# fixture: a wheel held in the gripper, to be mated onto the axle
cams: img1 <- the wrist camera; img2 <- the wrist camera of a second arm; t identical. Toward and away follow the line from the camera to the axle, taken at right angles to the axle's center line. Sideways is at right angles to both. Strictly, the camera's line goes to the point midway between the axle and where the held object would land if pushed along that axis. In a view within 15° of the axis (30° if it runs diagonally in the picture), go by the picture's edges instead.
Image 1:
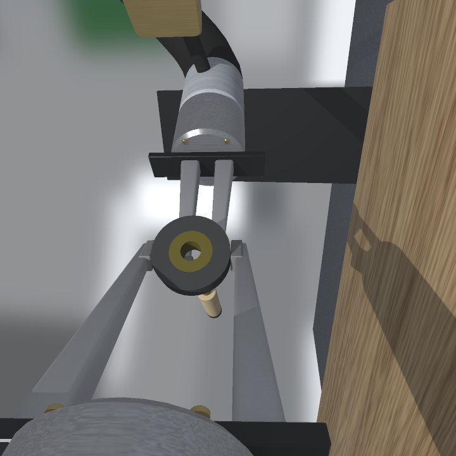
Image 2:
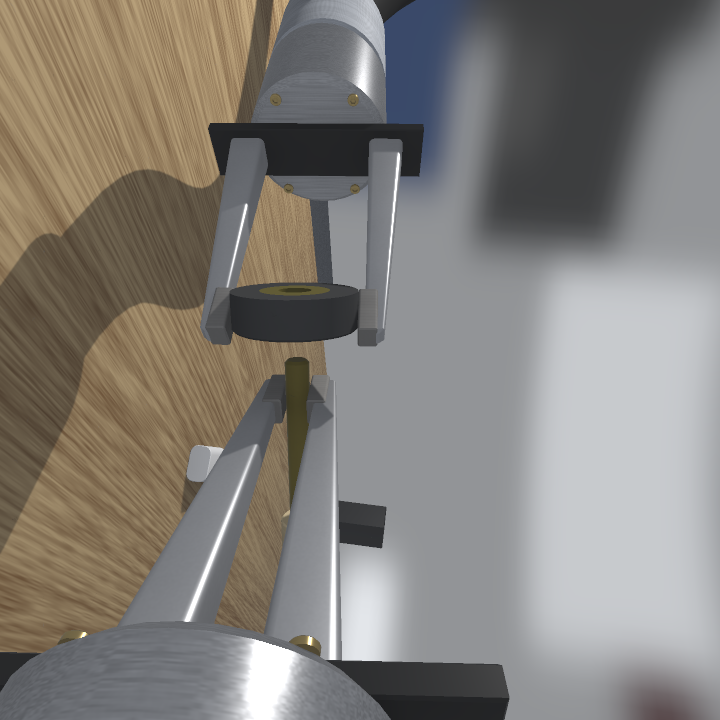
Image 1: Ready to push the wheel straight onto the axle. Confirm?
Yes. It's lined up and straight, so slide it straight on.
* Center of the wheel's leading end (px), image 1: (193, 258)
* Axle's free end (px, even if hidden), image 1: (196, 265)
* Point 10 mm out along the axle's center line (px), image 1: (194, 259)
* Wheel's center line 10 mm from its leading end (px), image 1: (191, 252)
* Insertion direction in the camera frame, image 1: [0.03, 0.44, 0.90]
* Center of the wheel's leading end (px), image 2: (296, 328)
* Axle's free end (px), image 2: (296, 359)
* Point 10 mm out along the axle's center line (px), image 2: (296, 331)
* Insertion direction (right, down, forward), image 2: [-0.01, 0.96, 0.27]
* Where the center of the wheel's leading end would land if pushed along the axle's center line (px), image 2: (296, 359)
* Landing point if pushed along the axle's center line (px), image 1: (196, 265)
